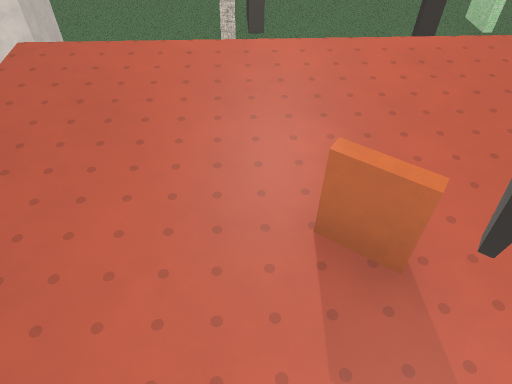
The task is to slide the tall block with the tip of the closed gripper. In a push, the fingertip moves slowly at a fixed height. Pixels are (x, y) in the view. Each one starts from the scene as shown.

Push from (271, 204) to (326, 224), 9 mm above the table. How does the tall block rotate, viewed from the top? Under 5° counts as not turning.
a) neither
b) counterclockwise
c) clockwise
a

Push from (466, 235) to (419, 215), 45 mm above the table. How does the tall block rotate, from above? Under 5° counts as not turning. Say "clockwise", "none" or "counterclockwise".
none

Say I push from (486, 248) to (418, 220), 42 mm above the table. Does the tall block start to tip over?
No.

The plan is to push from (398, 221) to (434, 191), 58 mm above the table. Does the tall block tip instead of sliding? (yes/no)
yes

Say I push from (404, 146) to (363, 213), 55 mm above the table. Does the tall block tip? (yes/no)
yes

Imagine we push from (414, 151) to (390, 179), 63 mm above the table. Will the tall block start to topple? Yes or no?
Yes

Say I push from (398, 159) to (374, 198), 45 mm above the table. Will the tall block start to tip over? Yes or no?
Yes
